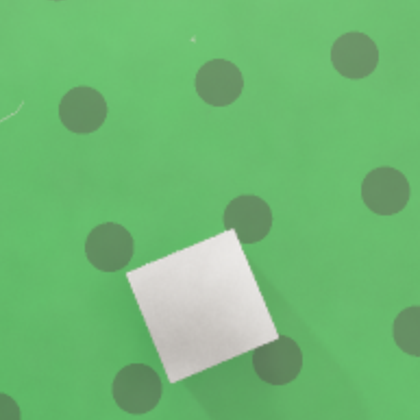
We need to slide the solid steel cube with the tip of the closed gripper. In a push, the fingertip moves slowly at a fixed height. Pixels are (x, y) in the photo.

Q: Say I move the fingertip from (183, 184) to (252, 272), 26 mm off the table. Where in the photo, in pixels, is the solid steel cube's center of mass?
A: (200, 302)

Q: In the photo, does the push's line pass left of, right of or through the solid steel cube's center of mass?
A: Right of it

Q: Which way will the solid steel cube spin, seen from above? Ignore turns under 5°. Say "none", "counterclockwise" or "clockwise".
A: clockwise
